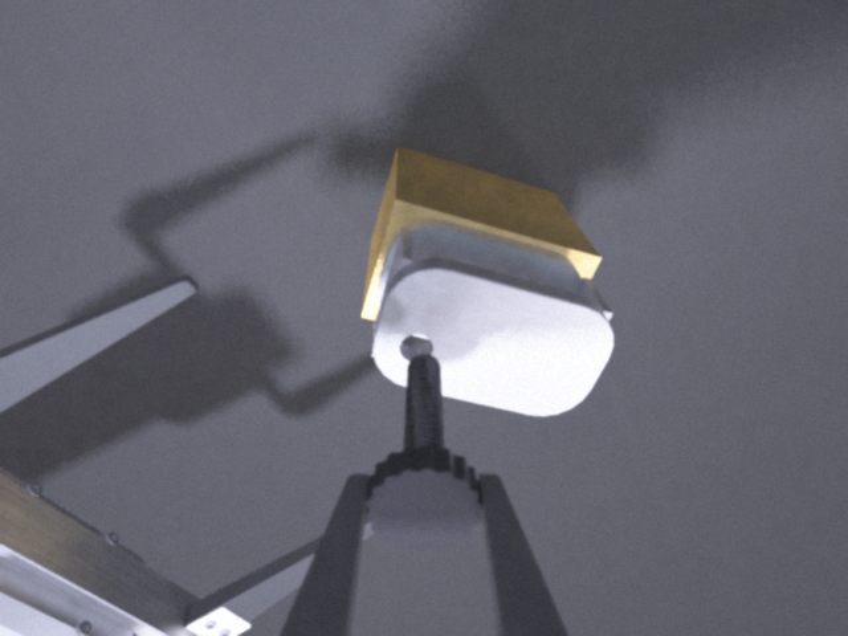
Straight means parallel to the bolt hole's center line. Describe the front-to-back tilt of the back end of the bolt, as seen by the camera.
Leaning toward the camera
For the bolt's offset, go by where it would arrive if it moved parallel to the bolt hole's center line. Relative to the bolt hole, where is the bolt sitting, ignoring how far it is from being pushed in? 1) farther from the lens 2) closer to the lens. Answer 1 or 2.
2
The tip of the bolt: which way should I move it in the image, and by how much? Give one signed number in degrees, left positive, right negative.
2°
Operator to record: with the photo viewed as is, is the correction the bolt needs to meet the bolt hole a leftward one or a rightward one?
Leftward
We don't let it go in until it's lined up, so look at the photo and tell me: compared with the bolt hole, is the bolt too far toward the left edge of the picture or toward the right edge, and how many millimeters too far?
Toward the right edge, 2 mm
